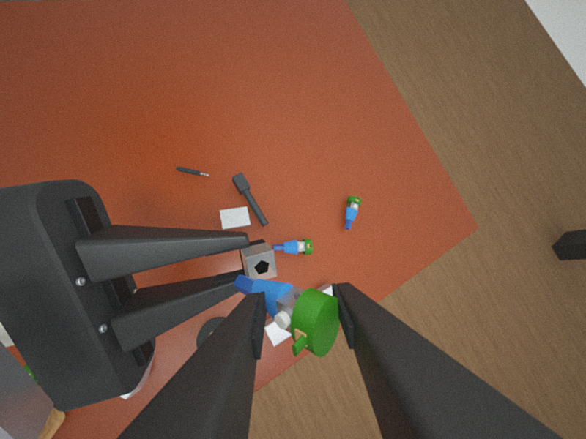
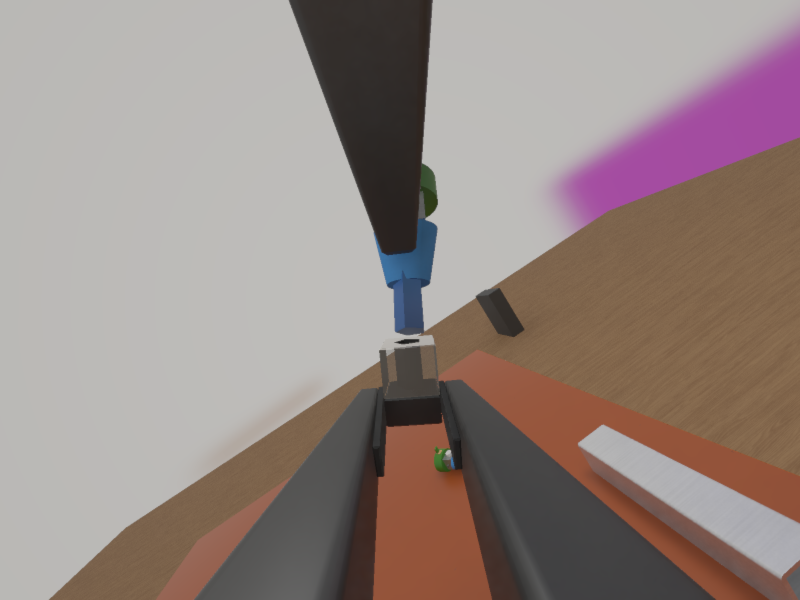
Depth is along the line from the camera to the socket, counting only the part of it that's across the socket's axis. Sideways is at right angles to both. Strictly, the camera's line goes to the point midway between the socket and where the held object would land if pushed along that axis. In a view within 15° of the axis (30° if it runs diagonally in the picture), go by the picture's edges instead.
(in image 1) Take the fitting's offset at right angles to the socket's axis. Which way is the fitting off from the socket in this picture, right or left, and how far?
Left, 16.5 mm
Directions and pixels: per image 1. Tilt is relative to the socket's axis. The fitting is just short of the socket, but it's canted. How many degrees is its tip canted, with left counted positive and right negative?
+24.3°
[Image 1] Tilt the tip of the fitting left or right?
Right
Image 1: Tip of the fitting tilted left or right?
Left
